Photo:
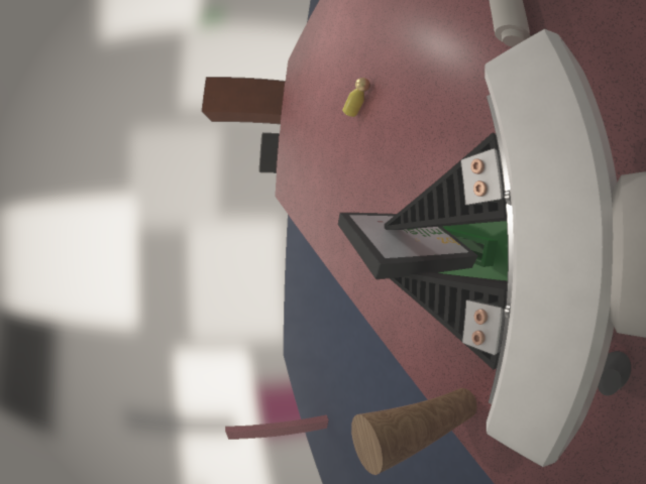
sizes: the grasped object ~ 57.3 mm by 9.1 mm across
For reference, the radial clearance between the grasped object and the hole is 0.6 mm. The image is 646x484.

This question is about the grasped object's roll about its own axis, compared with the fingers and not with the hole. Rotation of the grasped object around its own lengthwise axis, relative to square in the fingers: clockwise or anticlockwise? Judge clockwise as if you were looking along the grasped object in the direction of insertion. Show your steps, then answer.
Across its leading end, its midline runs from (446, 244) to (450, 233)
Square in the fingers, that would run from (448, 245) to (448, 232)
So it's rolled about 31° clockwise
Answer: clockwise
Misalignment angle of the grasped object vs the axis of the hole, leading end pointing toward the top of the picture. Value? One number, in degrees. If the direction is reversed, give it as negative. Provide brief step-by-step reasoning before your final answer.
Leading end at (448, 238)
50 mm back along its center line: (389, 240)
If it were straight, that would be at (389, 238)
The difference has a component of 1.5 px toward the bottom of the picture
At about 1.71 px/mm, that's 1.5 / 1.71 = 0.9 mm
Its tail end leans asin(0.9 / 50) = 1° that way, so its leading end points toward the top of the picture
Answer: 1
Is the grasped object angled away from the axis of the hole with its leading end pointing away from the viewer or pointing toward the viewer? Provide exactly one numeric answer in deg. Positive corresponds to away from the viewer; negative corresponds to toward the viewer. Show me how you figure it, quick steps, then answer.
If it were straight, the grasped object would be seen about 44° from end-on
It's seen about 44° from end-on
Its tail end leans 44 - 44 = 0°
Answer: 0
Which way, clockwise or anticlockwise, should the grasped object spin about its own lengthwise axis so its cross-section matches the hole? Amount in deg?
anticlockwise, 19°
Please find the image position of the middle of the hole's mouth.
(450, 242)
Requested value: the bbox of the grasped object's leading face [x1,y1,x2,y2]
[423, 214, 478, 267]
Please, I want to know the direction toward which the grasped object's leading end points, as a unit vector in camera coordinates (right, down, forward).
[0.95, -0.02, 0.30]
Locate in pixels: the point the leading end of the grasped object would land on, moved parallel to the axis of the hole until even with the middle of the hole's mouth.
(452, 238)
